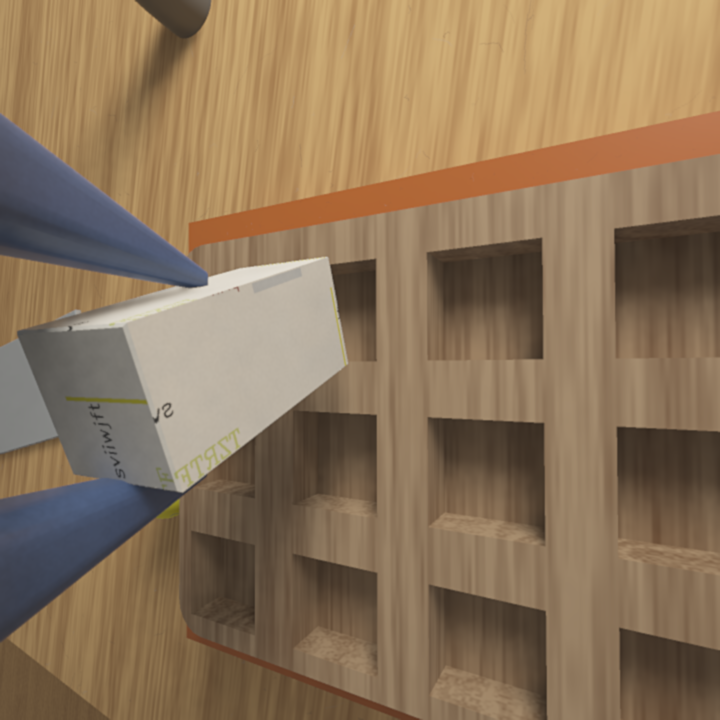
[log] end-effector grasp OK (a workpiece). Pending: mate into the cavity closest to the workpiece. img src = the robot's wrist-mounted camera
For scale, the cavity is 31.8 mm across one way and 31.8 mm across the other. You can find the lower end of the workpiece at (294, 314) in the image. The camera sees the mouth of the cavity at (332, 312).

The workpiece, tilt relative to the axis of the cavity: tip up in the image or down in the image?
up

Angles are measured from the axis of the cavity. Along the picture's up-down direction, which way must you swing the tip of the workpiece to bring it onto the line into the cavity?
Downward

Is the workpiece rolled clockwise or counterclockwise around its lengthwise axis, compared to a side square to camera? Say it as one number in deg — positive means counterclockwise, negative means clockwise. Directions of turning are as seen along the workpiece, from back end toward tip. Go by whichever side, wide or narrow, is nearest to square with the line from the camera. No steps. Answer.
-18

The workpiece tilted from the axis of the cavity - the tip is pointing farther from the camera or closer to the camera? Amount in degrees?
5° farther

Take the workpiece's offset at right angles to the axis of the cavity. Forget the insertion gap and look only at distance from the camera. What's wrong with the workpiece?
Too far from the camera.

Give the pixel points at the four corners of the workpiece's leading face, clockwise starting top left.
(243, 269), (327, 258), (346, 361), (265, 362)

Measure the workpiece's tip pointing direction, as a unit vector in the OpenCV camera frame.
[0.43, -0.34, 0.84]

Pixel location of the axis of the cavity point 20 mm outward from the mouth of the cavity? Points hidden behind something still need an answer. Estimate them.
(296, 305)

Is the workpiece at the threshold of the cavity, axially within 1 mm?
no

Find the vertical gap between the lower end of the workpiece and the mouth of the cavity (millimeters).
16.6

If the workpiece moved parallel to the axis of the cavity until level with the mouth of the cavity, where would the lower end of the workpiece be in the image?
(324, 319)

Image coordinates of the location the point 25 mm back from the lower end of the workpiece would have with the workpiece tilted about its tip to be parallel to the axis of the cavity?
(234, 304)
